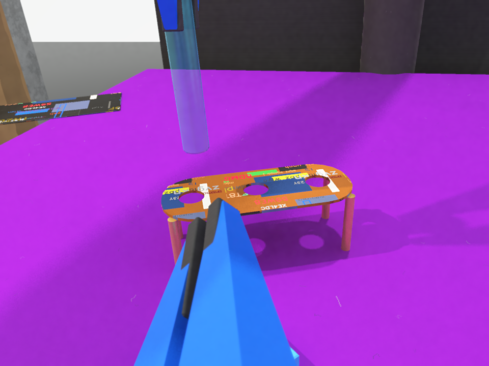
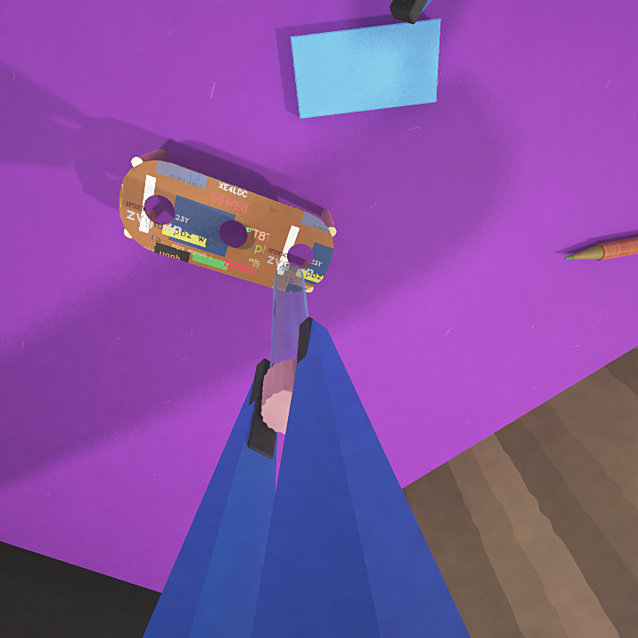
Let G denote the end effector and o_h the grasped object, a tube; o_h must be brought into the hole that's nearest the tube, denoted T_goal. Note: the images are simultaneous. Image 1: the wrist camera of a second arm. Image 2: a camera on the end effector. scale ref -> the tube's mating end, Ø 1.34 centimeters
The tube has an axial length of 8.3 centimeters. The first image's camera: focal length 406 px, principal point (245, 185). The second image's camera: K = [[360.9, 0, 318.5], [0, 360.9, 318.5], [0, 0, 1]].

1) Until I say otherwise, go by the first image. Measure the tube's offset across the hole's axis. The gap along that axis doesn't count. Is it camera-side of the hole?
No.

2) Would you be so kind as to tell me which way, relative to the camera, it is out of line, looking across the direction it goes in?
Away from the camera

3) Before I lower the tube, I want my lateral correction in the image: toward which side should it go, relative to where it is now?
The left.
